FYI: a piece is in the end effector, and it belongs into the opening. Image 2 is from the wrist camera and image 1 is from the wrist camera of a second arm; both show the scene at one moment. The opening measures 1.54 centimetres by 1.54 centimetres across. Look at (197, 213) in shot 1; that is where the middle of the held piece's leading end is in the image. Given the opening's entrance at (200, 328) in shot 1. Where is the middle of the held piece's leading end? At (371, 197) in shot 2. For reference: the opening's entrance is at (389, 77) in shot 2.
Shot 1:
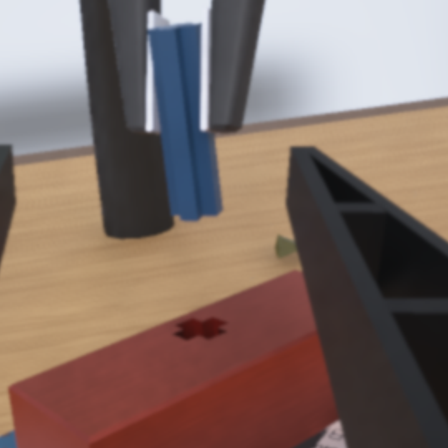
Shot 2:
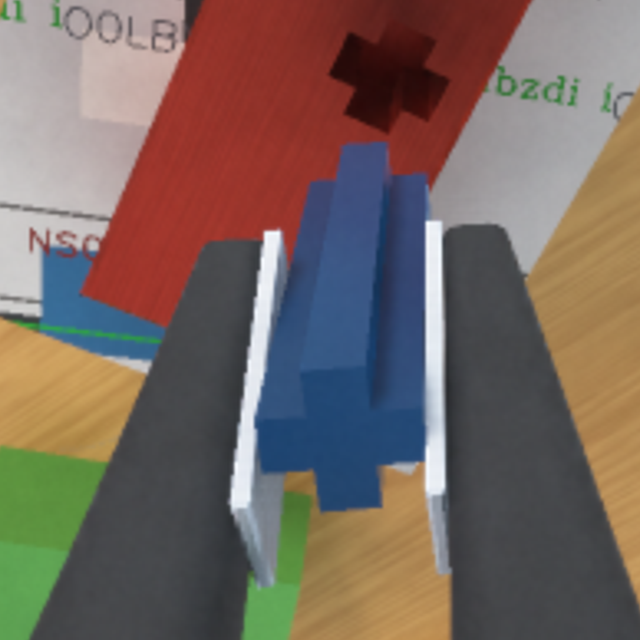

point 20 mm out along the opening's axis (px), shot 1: (193, 261)
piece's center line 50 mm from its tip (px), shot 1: (175, 33)
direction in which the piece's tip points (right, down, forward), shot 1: [0.13, 0.97, 0.23]
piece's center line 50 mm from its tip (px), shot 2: (343, 428)
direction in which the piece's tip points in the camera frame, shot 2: [-0.06, -0.43, 0.90]
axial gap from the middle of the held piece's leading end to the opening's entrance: 3.3 cm
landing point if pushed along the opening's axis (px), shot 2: (381, 99)
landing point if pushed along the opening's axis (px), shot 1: (208, 324)
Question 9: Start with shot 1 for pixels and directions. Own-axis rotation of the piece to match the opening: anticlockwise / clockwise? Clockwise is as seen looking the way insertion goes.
clockwise
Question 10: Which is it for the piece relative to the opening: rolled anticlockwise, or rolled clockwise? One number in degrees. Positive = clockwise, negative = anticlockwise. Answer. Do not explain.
-30.6
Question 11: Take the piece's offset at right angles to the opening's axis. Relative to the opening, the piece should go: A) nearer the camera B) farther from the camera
A
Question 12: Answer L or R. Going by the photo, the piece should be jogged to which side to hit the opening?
L
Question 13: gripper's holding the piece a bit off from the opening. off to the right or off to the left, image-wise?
to the right
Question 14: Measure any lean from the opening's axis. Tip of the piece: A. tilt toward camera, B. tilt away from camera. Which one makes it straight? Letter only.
A
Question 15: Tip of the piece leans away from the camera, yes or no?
Yes
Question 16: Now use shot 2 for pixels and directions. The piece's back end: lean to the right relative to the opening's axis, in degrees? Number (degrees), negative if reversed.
-0.3
